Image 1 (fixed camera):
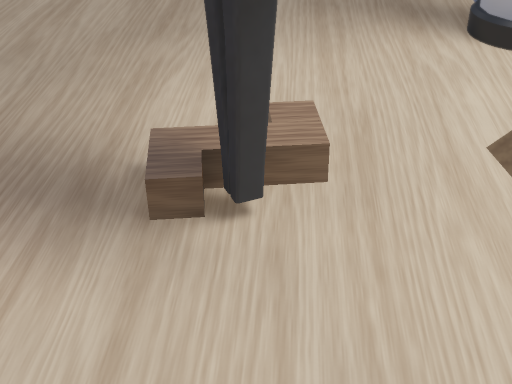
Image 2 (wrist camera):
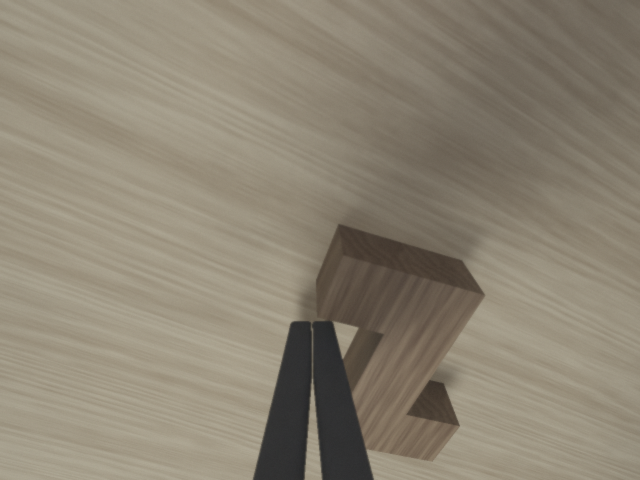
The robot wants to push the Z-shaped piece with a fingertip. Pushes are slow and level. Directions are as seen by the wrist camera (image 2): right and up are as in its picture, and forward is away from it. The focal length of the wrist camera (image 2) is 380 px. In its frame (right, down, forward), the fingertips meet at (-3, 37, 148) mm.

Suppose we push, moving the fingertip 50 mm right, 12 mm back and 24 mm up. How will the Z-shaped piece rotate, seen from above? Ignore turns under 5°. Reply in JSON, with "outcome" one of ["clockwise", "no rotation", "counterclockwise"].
{"outcome": "clockwise"}

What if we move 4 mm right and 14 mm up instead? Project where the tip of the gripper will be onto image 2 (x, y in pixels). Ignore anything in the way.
(321, 297)

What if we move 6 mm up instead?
(311, 320)

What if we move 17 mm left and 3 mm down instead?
(269, 341)

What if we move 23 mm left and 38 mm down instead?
(253, 432)

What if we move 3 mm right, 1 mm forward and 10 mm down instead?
(319, 358)
